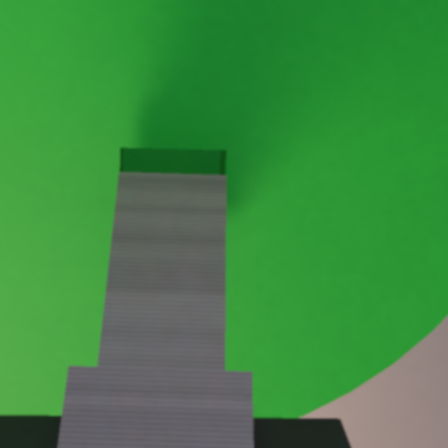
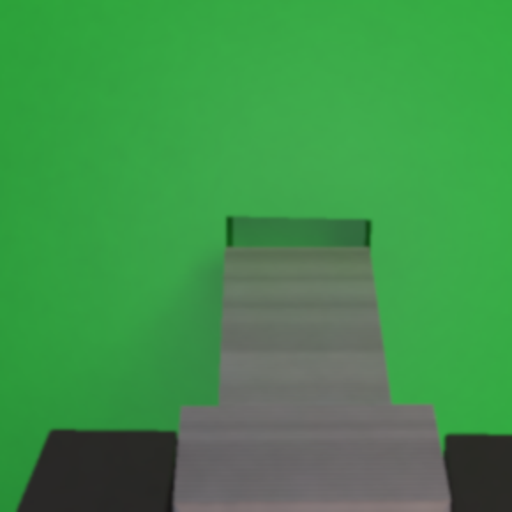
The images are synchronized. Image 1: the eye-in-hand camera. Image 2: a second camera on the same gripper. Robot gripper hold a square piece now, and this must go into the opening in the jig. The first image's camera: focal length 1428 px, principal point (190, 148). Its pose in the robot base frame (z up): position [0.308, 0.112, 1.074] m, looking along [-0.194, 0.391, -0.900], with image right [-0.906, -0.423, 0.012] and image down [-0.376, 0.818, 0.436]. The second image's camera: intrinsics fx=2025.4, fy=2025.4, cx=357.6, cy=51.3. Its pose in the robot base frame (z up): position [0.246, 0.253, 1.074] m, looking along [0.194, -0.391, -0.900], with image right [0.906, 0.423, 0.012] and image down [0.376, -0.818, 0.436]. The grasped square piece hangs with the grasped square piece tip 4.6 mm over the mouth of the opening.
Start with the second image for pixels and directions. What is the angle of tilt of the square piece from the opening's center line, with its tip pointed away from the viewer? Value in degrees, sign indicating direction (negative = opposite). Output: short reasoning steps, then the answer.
Tip at (296, 313)
20 mm back along its center line: (302, 438)
If it were straight, that would be at (292, 480)
The difference has a component of 39.3 px toward the viewer
At about 12.27 px/mm, that's 39.3 / 12.27 = 3.2 mm
Its back end leans asin(3.2 / 20) = 9° that way, so its tip points away from the viewer
Final answer: 9
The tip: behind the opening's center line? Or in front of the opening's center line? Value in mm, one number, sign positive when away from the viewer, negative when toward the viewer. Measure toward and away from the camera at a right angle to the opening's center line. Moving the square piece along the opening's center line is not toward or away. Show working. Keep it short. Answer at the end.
The second image: tip at (296, 313), opening at (297, 279)
The first image: tip at (171, 216), opening at (171, 196)
Let g be the gap along the axis, d the offset away from the second image's camera, and s the offset to the right in the second image
s ≈ 0.0 mm
In the second image it looks 2.6 mm out along the axis: 0.53 g + 0.85 d = 2.6
In the first image it looks 2.1 mm out along the axis: 0.47 g - 0.88 d - 0.03 s = 2.1
Solving: g = 4.7 mm, d = 0.1 mm
Final answer: 0.1
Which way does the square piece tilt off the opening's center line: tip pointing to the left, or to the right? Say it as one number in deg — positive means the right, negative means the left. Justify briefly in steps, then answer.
Tip at (296, 313)
20 mm back along its center line: (302, 438)
If it were straight, that would be at (292, 480)
The difference has a component of 9.2 px to the right
At about 15.12 px/mm, that's 9.2 / 15.12 = 0.6 mm
Its back end leans asin(0.6 / 20) = 2° that way, so its tip points to the left
Final answer: -2
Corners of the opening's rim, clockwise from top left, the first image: (120, 147), (226, 150), (222, 243), (118, 240)
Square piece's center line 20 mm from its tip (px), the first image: (164, 350)
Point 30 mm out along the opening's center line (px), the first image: (172, 357)
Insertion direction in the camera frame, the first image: [-0.01, -0.44, 0.90]
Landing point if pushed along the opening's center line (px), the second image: (297, 280)
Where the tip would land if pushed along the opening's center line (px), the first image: (171, 195)
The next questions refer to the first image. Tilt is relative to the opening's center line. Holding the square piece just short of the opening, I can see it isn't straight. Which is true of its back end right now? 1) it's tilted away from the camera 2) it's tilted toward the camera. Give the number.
1
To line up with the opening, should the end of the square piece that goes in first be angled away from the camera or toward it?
away
